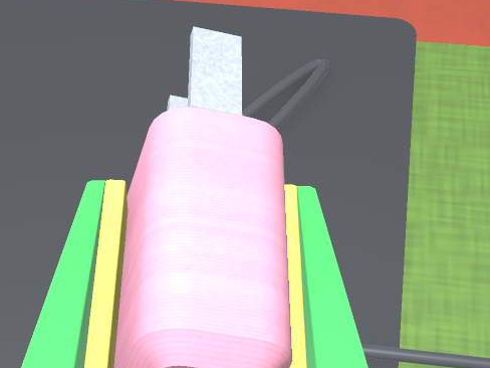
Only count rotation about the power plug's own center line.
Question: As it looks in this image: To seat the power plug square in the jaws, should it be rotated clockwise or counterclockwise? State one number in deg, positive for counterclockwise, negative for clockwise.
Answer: 14
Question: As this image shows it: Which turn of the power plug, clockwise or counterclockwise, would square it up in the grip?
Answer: Counterclockwise
